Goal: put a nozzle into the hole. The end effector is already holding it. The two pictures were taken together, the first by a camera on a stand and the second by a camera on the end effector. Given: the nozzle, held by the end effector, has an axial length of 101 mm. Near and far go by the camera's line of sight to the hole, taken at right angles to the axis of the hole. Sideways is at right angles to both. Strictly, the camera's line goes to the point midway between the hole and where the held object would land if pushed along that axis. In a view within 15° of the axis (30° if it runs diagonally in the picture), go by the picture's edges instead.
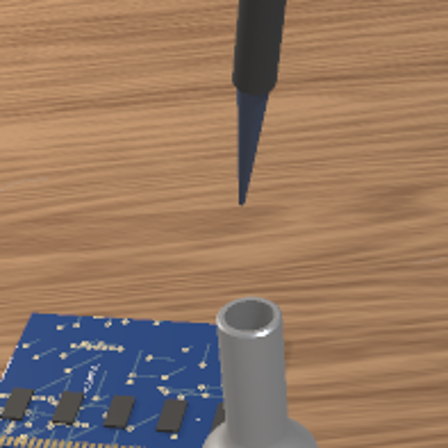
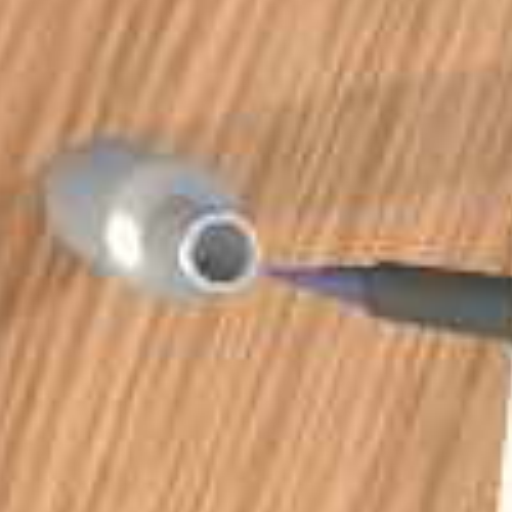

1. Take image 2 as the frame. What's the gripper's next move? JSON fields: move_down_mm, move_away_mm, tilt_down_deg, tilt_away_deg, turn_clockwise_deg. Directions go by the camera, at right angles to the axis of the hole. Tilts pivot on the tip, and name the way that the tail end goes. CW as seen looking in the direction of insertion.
{"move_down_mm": 0.1, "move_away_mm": 0.0, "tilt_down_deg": 7, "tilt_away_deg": -13, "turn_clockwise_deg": 0}
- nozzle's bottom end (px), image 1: [241, 203]
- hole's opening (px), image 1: [249, 315]
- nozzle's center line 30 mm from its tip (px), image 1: [256, 57]
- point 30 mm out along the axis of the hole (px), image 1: [238, 165]
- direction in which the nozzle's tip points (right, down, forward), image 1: [-0.01, 0.60, 0.80]
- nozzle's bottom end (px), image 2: [267, 271]
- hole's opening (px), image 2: [222, 252]
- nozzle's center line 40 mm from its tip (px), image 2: [461, 301]
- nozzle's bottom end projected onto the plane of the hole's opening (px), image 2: [222, 251]
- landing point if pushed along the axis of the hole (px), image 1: [249, 315]
